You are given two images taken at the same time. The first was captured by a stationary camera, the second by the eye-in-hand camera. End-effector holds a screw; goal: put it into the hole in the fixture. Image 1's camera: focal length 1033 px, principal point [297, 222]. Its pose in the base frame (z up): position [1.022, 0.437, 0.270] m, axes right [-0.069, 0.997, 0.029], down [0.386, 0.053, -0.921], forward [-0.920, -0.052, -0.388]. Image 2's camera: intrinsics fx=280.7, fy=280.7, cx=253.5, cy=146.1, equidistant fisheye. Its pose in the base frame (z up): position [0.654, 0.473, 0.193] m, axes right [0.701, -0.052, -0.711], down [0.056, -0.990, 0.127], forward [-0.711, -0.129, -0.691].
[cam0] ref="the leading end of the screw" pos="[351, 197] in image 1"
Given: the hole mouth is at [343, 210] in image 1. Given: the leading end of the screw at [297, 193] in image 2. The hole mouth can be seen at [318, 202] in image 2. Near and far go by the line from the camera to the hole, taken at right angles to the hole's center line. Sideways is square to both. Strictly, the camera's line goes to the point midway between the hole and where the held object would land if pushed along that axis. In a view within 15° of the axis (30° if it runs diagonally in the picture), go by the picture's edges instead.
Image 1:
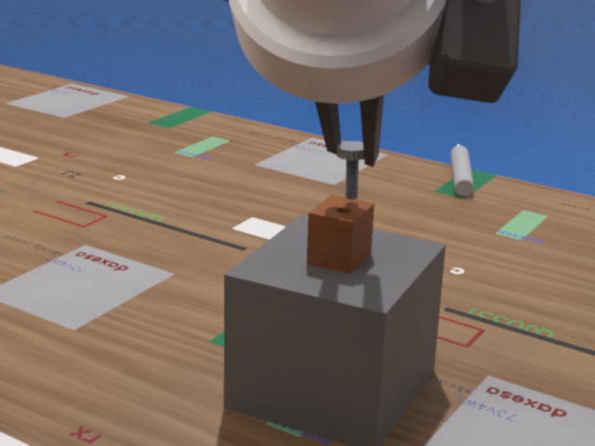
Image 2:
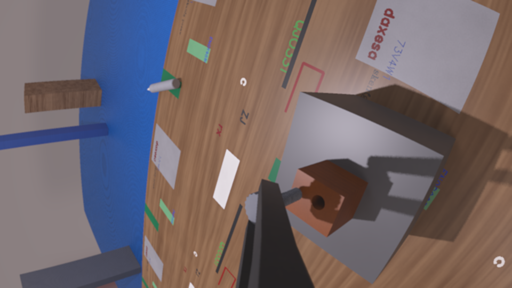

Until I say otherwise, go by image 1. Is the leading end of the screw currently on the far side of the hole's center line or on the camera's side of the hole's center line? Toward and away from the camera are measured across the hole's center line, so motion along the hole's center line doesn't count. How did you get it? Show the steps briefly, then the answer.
Image 1: tip at [351, 197], hole at [343, 210]
Image 2: tip at [297, 193], hole at [318, 202]
Let g be the gap along the axis, d the offset away from image 1's camera, and s the offset to the right in image 1
s ≈ 3.3 mm
In image 1 it looks 6.0 mm out along the axis: 0.93 g + 0.38 d = 6.0
In image 2 it looks -7.8 mm across the axis (down is positive): -0.54 d - 0.84 s = -7.8
Solving: g = 2.6 mm, d = 9.3 mm
Answer: Far side
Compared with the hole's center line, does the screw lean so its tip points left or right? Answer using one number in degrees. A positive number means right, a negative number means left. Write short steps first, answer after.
Tip at [351, 197]
20 mm back along its center line: [352, 156]
If it were straight, that would be at [353, 156]
The difference has a component of 1.4 px left
At about 2.23 px/mm, that's 1.4 / 2.23 = 0.6 mm
Its tail end leans asin(0.6 / 20) = 2° that way, so its tip points right
Answer: 2
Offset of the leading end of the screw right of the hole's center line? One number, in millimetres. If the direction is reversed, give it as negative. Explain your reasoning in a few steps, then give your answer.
Tip at [351, 197], hole at [343, 210]
Gap along the axis ≈ 2.7 mm
Pushed straight in, it lands at [351, 203]
Its miss has a component of 7.4 px right
Scale that way ≈ 2.21 px/mm
Offset = 7.4 / 2.21 = 3.3 mm
Answer: 3.3
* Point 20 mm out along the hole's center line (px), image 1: [345, 168]
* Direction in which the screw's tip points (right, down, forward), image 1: [0.00, 0.93, 0.38]
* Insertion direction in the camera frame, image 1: [-0.03, 0.92, 0.39]
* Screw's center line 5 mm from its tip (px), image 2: [290, 196]
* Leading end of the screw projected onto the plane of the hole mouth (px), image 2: [300, 192]
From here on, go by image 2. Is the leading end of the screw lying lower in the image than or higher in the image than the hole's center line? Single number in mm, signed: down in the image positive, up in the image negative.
-7.5
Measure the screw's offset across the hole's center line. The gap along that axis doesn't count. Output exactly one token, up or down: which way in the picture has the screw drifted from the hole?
up
